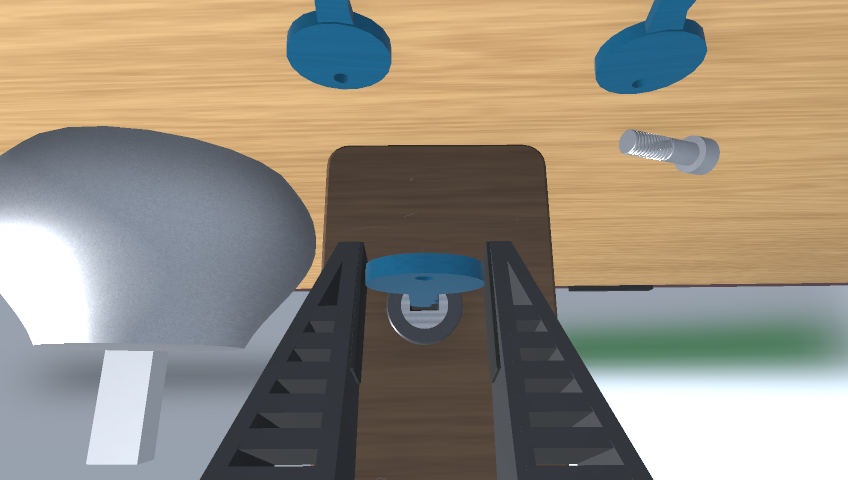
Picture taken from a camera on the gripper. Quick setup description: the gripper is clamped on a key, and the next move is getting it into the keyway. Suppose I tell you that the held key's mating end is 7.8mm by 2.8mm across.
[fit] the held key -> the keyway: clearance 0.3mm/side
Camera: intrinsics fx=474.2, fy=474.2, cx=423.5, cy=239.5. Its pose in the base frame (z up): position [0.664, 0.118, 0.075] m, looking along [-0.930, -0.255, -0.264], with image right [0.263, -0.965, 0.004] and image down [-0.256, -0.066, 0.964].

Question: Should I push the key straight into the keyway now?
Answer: Yes. It's lined up and straight, so push it straight in.

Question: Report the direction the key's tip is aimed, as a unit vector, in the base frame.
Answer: [-0.96, -0.26, 0.01]

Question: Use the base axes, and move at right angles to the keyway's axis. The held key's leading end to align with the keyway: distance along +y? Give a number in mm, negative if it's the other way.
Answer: 0.0

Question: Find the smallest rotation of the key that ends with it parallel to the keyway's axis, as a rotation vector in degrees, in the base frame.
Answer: [0, 0, 0]

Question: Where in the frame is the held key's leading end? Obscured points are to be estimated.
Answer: (424, 302)

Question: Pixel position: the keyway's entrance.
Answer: (424, 304)

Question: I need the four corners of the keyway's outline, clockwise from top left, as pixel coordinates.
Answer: (410, 298), (439, 298), (439, 310), (410, 310)

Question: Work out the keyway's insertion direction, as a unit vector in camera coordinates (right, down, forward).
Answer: [0.00, 0.26, 0.96]

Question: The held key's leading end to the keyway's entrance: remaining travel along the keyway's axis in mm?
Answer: Can't tell exactly from nearly end-on: probably 1 to 16 mm. A side view would help.

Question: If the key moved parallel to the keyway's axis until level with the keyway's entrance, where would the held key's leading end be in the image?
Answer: (424, 304)

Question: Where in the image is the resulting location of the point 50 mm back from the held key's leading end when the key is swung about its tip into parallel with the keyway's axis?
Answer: (424, 264)
